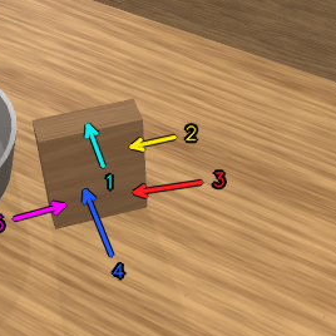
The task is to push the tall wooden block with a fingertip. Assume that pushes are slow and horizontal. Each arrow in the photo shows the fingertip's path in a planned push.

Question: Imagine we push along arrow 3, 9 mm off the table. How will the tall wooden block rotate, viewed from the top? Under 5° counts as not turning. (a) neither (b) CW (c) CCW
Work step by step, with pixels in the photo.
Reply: The push goes from (200, 182) to (135, 192).
In the photo, it goes mostly left.
The center of mass is at (93, 166). Projected to the push's height, it's at (97, 198).
The push's line passes through the center of mass.
Pushing left, through the center of mass, slides it with almost no turn.
Answer: a
